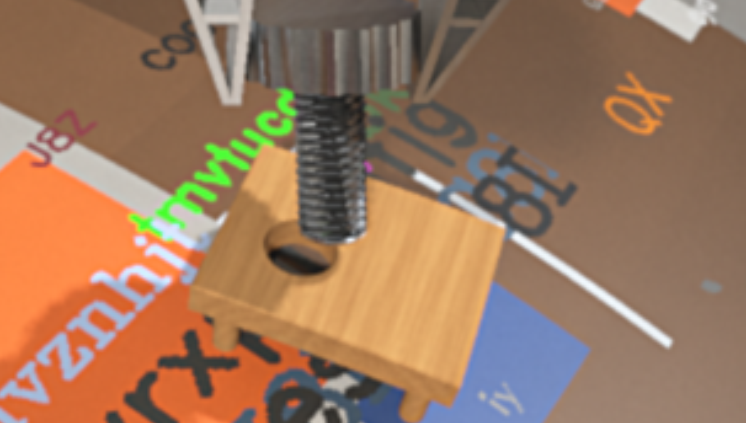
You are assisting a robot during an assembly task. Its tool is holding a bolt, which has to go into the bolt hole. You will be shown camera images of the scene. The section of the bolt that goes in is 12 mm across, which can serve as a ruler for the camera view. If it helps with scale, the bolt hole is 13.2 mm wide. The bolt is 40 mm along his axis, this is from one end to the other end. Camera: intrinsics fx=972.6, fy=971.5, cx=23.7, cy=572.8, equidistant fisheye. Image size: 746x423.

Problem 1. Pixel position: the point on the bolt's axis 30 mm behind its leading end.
[328, 64]
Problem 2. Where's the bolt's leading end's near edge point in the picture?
[327, 246]
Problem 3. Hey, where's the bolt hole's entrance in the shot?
[300, 247]
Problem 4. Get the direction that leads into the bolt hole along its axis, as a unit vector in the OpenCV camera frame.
[0.13, 0.35, 0.93]
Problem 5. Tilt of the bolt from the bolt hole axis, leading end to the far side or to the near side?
near side
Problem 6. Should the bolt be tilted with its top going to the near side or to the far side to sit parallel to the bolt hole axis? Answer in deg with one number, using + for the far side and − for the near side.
-20
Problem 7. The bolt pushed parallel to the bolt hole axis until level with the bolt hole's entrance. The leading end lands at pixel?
[328, 250]
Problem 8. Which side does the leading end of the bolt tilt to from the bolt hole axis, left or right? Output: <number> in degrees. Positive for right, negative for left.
10
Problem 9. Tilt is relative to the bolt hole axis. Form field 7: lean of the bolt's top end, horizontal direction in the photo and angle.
Left, 10°
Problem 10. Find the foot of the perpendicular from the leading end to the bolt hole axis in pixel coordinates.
[304, 227]
